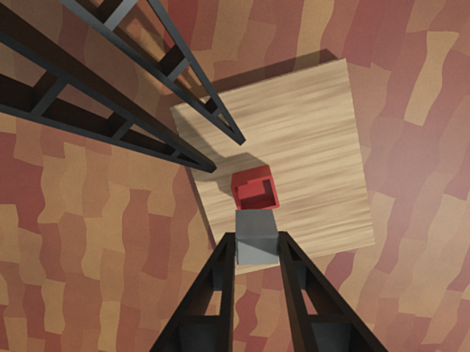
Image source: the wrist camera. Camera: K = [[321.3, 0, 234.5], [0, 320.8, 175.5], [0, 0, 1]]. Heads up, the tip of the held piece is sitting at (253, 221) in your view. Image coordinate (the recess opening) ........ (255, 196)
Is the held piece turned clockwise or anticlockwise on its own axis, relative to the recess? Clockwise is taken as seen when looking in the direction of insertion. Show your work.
Across its leading end, its midline runs from (237, 221) to (269, 220)
Matched to the recess, that would run from (238, 225) to (269, 217)
So it's rolled about 14° clockwise
Answer: Clockwise
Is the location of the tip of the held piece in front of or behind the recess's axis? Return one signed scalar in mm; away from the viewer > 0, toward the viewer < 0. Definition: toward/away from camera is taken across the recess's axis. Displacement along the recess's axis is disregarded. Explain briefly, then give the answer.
Leading end at (253, 221), recess at (255, 196)
Gap along the axis ≈ 15.5 mm
Pushed straight in, it lands at (252, 206)
Its miss has a component of 9.8 px away from the viewer
Scale that way ≈ 1.95 px/mm
Offset = 9.8 / 1.95 = 5.0 mm
Answer: +5.0
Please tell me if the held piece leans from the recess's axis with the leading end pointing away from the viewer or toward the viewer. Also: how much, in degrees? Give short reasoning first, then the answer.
If it were straight, the held piece would be seen about 27° from end-on
It's seen about 27° from end-on
Its rear end leans 27 - 27 = 0°
Answer: 0 deg
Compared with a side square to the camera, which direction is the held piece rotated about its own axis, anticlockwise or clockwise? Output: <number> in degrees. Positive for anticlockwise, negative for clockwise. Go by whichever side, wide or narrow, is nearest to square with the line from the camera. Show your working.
Across its leading end, its midline runs from (237, 221) to (269, 220)
Square to the camera, that would run from (237, 223) to (269, 219)
So it's rolled about 6° clockwise
Answer: -6
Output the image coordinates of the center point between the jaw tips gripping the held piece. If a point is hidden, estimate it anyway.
(256, 237)
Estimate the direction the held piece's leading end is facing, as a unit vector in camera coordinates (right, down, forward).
[0.00, -0.33, 0.95]
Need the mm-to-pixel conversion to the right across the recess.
2.1
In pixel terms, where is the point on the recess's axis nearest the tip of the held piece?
(256, 210)
